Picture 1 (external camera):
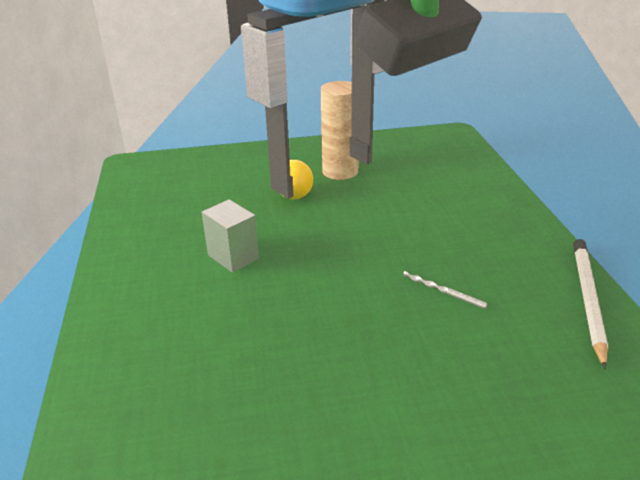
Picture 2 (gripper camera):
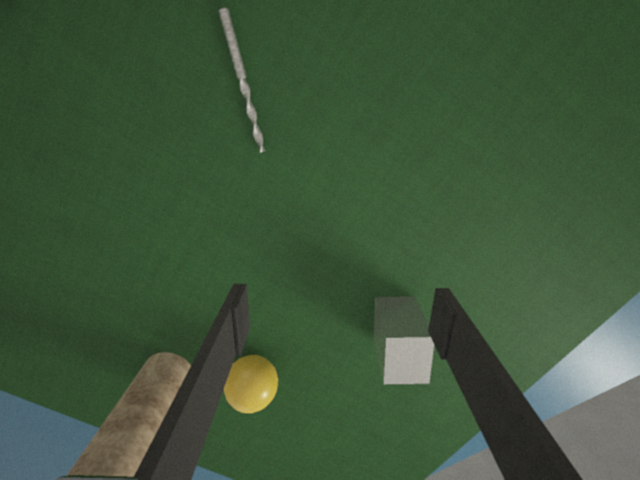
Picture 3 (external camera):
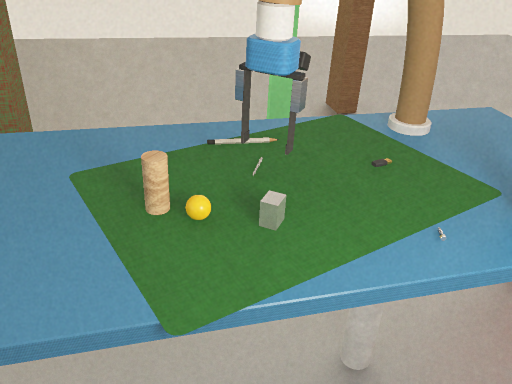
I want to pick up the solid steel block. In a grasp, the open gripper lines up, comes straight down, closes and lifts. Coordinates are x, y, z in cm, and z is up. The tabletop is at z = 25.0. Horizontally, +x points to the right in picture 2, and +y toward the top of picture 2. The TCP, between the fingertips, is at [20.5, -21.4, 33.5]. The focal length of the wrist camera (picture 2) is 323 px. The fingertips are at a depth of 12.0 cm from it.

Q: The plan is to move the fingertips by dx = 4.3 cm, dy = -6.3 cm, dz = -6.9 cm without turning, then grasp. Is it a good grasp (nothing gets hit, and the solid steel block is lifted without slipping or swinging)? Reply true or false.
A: true

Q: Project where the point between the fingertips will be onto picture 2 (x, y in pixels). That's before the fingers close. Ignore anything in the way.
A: [400, 329]

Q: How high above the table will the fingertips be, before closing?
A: 1.6 cm
